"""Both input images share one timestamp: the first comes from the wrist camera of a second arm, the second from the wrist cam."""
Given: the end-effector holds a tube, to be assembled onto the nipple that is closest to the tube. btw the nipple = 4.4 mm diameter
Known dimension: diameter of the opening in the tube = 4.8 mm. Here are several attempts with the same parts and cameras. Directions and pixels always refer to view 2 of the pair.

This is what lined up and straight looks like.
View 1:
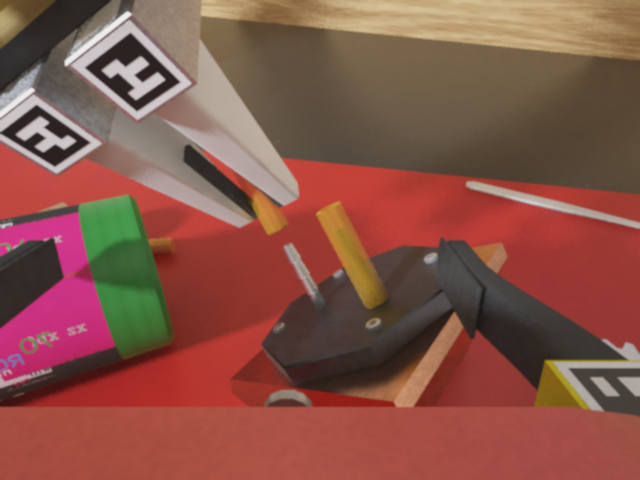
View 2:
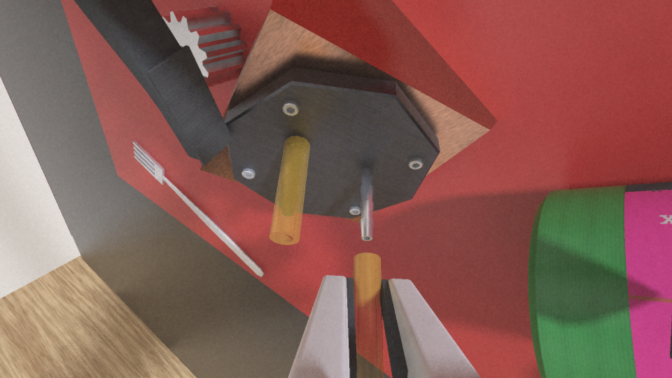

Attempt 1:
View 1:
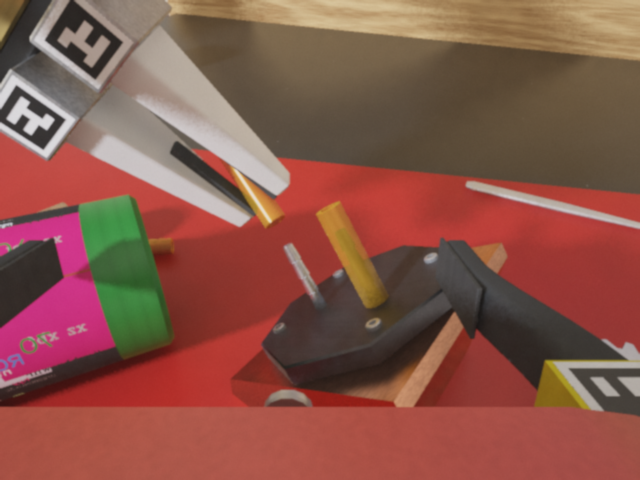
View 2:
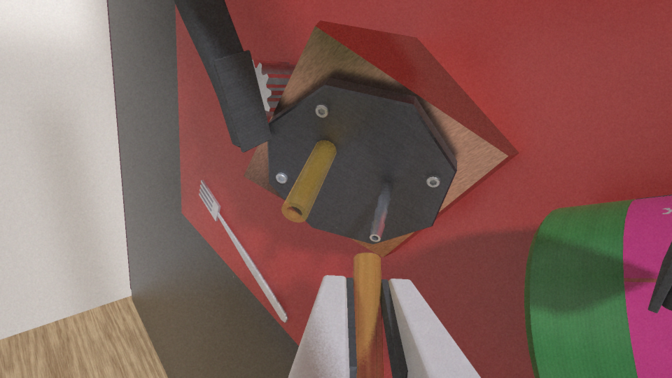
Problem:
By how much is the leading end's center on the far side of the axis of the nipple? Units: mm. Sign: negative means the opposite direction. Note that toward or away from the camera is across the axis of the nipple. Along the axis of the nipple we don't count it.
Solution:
-0.9
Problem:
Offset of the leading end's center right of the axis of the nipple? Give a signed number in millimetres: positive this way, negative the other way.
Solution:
-0.9

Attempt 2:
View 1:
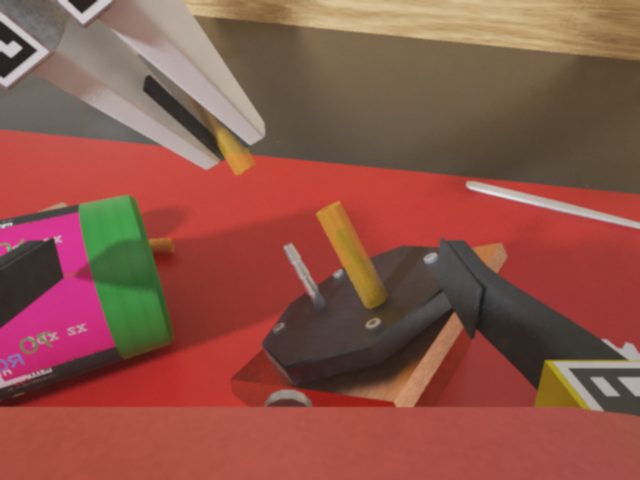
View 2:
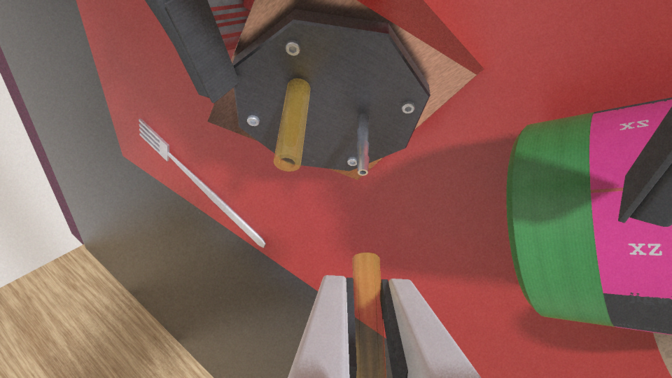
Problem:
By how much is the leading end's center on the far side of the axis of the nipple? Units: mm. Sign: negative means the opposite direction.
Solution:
3.8
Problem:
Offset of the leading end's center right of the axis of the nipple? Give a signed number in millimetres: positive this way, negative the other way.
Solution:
1.0

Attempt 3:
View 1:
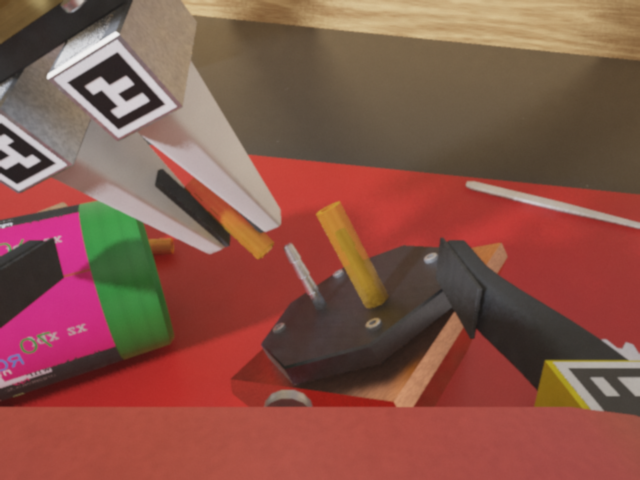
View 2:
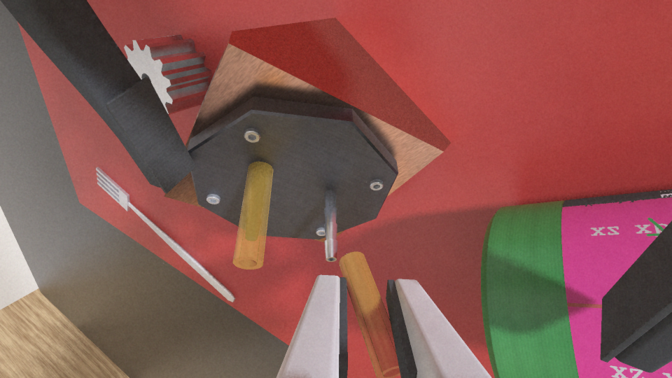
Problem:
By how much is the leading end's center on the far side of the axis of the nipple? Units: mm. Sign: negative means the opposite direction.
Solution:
-4.0
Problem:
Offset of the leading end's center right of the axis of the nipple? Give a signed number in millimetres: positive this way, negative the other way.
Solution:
6.1

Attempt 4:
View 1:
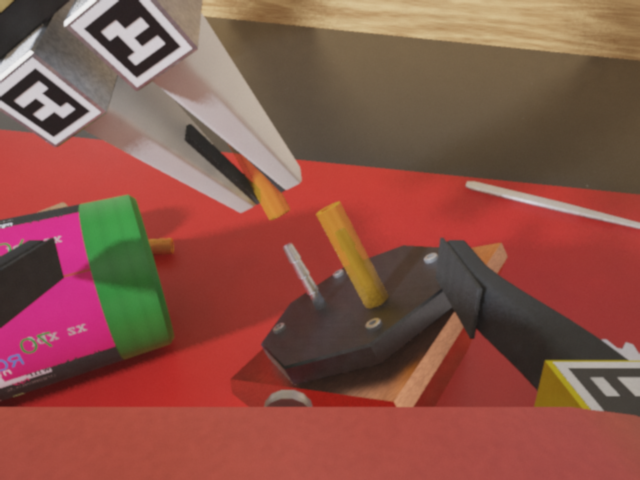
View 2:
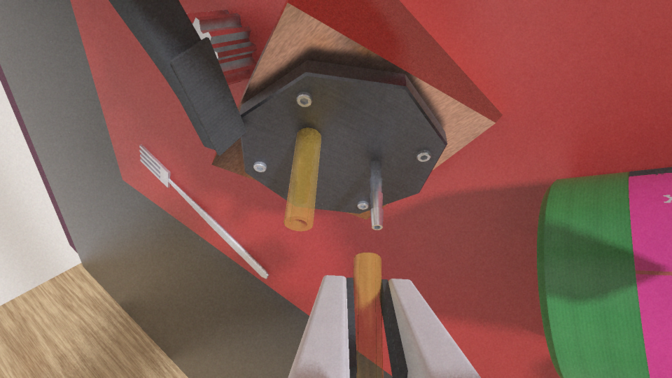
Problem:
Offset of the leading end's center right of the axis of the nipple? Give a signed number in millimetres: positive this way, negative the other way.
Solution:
-3.1

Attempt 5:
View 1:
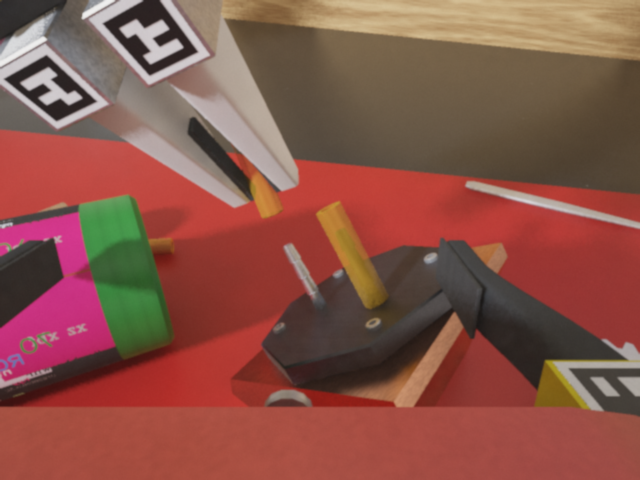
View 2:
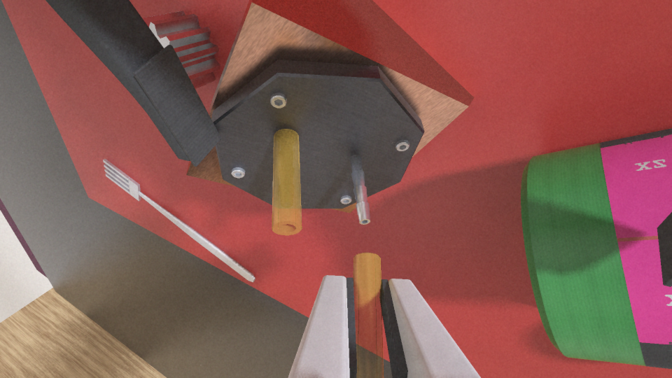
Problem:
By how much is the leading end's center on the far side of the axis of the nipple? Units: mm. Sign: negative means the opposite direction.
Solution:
0.6
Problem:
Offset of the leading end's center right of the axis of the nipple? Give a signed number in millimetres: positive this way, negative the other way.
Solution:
-0.9
